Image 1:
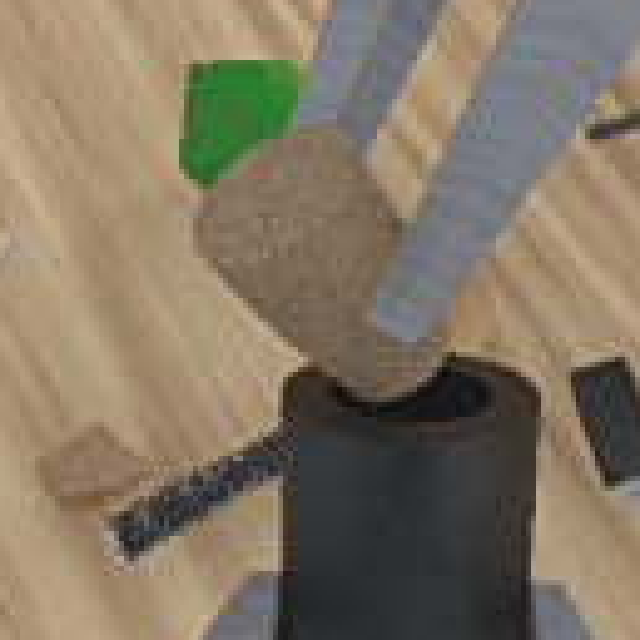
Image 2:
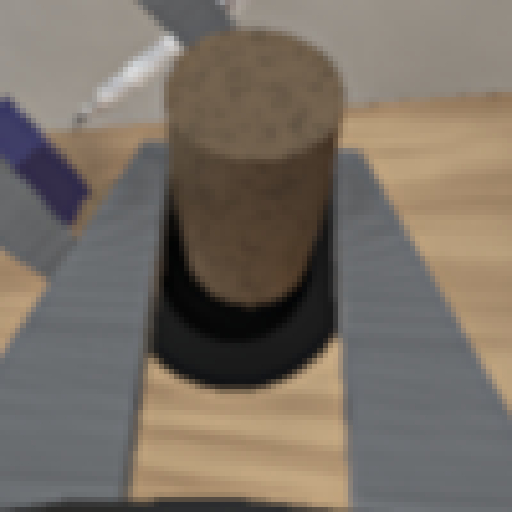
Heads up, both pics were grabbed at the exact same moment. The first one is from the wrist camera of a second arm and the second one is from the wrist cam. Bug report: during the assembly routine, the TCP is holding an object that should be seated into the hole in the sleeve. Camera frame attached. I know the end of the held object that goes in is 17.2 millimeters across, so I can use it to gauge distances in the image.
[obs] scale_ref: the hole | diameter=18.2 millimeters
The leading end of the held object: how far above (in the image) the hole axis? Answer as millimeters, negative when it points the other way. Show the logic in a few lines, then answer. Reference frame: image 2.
Leading end at [247, 253], hole at [234, 259]
Gap along the axis ≈ 4.3 mm
Pushed straight in, it lands at [247, 251]
Its miss has a component of 8.0 px toward the top of the picture
Scale that way ≈ 9.08 px/mm
Offset = 8.0 / 9.08 = 0.9 mm
Final answer: 0.9
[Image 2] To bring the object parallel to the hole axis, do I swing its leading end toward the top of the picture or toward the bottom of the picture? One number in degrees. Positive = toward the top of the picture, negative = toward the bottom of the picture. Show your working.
Leading end at [247, 253]
20 mm back along its center line: [252, 129]
If it were straight, that would be at [250, 264]
The difference has a component of 134.3 px toward the top of the picture
At about 10.32 px/mm, that's 134.3 / 10.32 = 13.0 mm
Its rear end leans asin(13.0 / 20) = 41° that way, so its leading end points toward the bottom of the picture
Final answer: 41
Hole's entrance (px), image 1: [411, 391]
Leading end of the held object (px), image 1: [396, 352]
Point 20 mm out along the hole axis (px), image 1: [416, 212]
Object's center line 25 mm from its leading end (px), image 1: [276, 198]
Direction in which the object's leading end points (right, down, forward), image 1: [0.47, 0.62, 0.63]
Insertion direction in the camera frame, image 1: [-0.02, 0.96, 0.28]
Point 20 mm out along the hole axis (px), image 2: [234, 271]
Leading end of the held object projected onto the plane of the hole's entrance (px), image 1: [395, 389]
